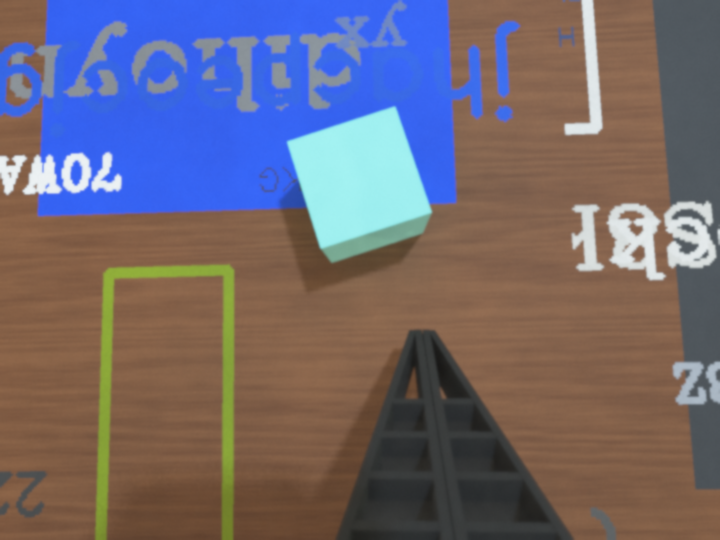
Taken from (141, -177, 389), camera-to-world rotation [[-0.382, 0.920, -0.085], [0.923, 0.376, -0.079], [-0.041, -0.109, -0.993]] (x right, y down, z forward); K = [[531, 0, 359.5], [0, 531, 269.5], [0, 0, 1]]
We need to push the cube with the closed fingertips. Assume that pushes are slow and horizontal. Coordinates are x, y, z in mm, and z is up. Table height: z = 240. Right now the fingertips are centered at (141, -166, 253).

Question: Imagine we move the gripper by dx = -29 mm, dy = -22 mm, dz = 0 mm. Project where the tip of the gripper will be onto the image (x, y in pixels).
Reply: (385, 208)

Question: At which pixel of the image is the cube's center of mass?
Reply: (360, 191)

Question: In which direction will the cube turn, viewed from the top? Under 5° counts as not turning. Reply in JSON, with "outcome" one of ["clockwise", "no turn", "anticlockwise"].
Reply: {"outcome": "anticlockwise"}
